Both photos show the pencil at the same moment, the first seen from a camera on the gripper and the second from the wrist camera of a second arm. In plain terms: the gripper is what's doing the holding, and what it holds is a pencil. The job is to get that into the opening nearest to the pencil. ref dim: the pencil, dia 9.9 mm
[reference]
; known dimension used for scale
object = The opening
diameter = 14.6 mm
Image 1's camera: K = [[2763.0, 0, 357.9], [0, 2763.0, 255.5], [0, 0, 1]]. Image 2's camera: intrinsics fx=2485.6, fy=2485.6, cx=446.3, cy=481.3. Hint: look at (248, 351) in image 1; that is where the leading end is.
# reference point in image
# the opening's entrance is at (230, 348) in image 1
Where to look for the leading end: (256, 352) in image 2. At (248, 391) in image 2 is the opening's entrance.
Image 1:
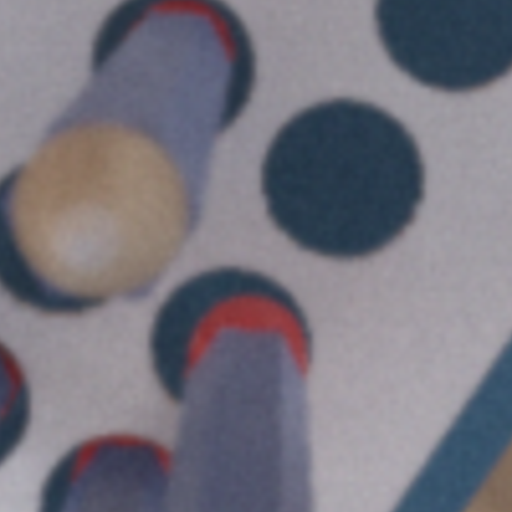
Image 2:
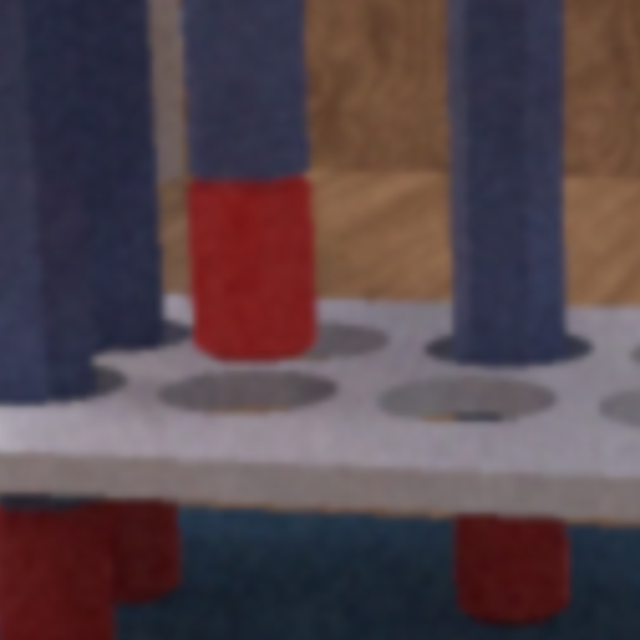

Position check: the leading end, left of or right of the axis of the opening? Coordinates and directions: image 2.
Right

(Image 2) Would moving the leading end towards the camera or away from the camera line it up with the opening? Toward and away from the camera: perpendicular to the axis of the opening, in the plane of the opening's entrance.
Away

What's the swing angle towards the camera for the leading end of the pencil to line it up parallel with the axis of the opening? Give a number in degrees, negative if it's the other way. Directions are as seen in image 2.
0
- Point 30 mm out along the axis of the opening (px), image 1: (225, 412)
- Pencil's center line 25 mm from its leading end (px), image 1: (245, 405)
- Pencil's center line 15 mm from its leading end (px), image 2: (248, 165)
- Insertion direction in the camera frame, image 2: [0.02, 0.96, 0.28]
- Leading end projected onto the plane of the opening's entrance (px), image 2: (258, 395)
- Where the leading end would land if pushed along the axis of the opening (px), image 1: (249, 344)
